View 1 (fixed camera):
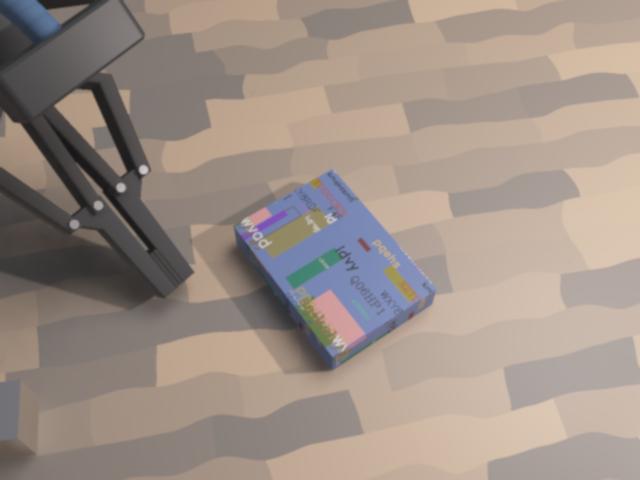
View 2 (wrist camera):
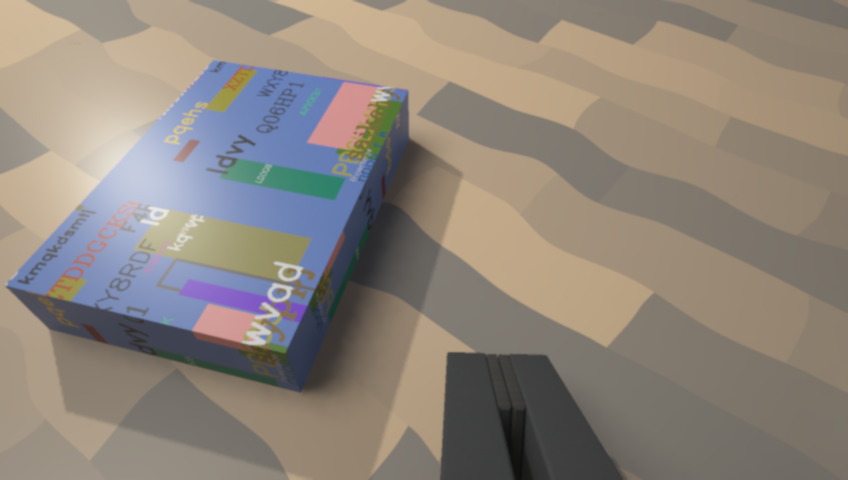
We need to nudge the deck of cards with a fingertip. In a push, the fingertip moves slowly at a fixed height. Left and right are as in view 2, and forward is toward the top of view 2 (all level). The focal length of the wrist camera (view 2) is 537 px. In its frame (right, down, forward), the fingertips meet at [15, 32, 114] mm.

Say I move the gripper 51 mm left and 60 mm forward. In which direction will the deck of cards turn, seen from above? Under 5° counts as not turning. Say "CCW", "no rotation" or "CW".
CCW

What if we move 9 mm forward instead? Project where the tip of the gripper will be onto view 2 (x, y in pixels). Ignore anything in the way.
[492, 350]

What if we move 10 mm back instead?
[499, 434]

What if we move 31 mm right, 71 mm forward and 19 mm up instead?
[594, 111]
